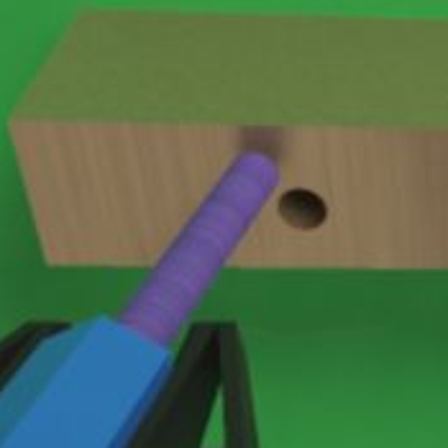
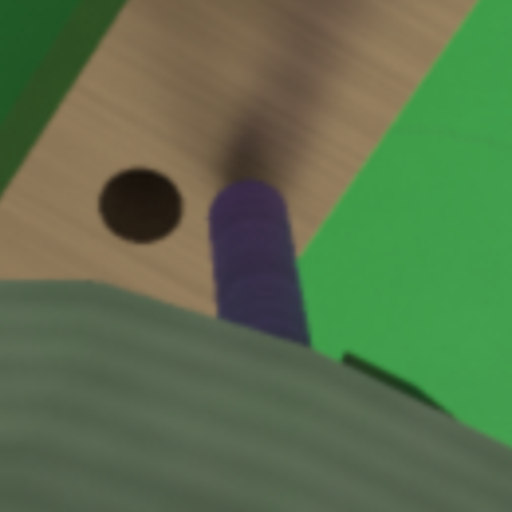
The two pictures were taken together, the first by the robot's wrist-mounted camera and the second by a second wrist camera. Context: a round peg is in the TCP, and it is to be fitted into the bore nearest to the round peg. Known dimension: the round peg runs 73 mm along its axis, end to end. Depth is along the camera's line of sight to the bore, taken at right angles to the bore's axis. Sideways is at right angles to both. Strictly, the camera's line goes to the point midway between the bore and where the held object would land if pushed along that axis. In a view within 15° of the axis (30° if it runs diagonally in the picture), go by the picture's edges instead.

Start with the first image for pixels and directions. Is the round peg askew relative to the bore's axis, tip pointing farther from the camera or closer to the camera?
farther

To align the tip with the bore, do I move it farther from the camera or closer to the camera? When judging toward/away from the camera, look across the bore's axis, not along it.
farther

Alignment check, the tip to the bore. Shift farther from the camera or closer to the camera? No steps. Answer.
farther

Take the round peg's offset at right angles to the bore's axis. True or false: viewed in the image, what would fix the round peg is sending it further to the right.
True

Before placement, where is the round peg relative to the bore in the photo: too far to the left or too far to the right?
It's too far to the left.
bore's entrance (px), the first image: [302, 209]
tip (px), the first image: [255, 172]
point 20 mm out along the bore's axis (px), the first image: [275, 301]
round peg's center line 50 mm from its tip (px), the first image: [93, 402]
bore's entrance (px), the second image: [140, 205]
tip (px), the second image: [247, 215]
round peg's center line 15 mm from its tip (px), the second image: [262, 317]
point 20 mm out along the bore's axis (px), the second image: [103, 357]
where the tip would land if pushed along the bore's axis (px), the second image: [249, 201]
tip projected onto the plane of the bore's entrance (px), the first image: [258, 164]

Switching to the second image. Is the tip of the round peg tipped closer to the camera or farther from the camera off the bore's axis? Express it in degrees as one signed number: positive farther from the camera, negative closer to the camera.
4

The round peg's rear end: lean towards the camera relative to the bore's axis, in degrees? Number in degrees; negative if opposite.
4
